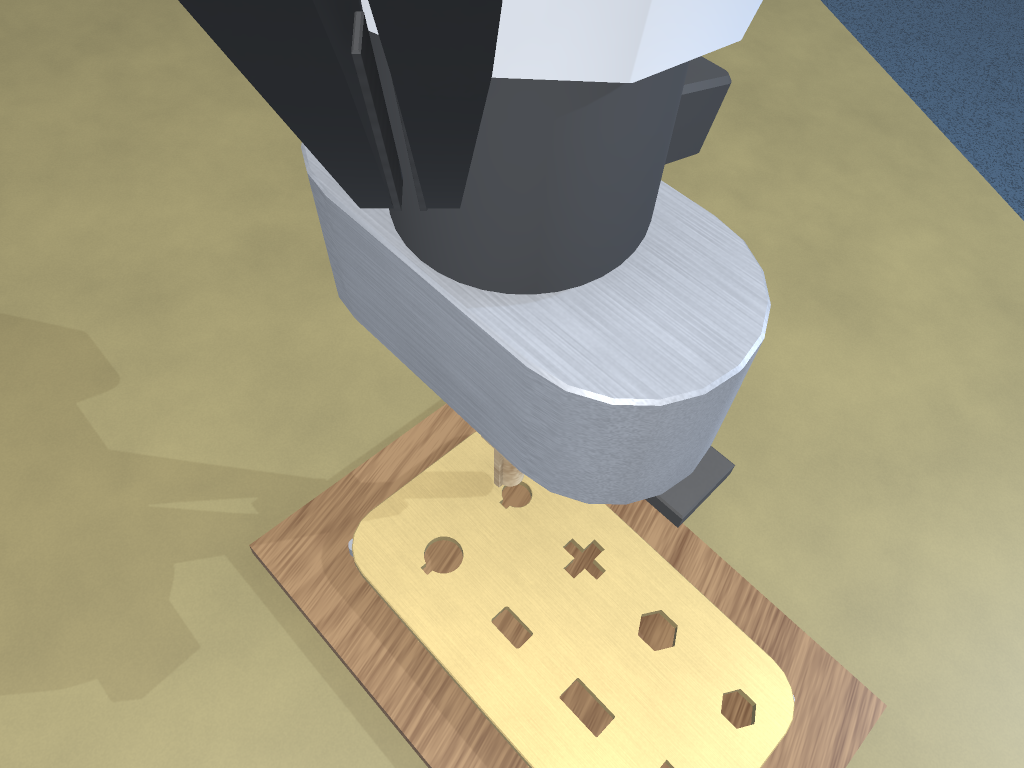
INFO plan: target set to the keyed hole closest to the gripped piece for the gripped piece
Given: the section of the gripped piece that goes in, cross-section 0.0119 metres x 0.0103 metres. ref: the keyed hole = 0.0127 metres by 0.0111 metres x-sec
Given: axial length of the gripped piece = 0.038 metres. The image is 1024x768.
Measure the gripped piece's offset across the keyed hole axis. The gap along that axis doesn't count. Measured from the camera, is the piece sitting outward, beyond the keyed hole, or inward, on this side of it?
Outward
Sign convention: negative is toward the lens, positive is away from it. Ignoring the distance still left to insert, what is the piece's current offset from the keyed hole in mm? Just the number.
3
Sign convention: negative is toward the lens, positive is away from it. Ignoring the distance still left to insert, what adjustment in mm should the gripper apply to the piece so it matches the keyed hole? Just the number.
-3
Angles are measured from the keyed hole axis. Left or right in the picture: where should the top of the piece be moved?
Right
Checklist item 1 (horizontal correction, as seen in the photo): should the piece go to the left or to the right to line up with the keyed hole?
Right
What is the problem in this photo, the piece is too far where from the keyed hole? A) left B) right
A
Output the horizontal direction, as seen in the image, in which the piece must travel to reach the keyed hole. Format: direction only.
right
